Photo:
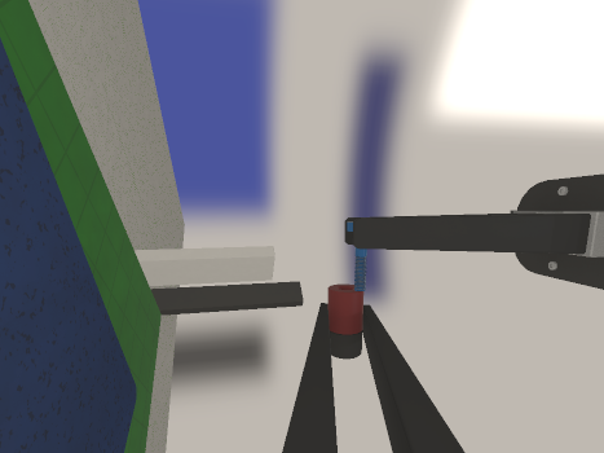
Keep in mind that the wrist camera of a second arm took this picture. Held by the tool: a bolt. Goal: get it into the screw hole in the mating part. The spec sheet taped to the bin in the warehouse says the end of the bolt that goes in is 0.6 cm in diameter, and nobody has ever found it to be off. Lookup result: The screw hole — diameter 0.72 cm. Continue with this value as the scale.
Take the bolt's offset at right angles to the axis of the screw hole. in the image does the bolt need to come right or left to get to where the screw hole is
left
